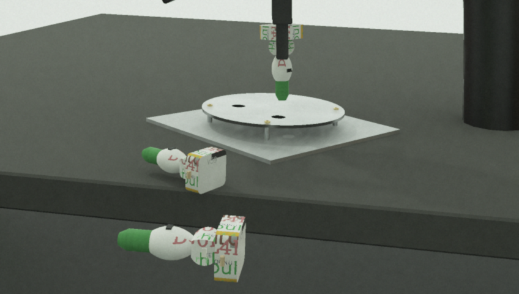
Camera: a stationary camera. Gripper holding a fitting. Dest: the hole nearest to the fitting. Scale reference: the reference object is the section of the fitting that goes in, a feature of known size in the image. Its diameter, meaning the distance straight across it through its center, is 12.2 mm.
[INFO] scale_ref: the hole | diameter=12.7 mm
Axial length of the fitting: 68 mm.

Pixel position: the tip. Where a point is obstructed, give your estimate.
[282, 100]
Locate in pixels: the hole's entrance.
[278, 116]
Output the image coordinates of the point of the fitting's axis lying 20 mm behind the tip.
[281, 78]
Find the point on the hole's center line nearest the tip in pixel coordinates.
[279, 97]
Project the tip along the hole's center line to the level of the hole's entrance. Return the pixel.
[281, 119]
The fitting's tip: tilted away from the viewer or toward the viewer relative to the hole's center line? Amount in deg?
Toward, 1°
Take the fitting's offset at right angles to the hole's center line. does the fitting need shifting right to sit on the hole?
no
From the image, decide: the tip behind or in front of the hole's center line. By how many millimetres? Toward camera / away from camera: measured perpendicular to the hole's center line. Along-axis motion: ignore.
Hard to tell from this view: somewhere between 20.0 mm in front and 3.0 mm in front. A closer look or another angle would help.
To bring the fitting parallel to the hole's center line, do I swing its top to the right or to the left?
Right
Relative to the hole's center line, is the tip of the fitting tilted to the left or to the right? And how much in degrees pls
Right, 3°
